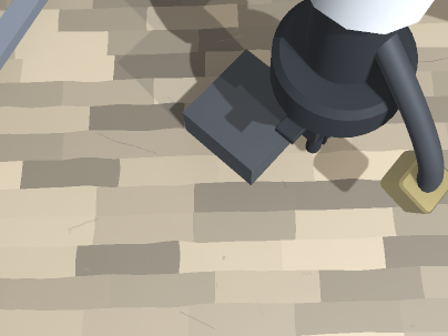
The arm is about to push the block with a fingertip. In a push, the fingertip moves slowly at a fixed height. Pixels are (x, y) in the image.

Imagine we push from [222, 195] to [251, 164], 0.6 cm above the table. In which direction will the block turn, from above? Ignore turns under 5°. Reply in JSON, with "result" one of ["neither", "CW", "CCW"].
{"result": "CCW"}
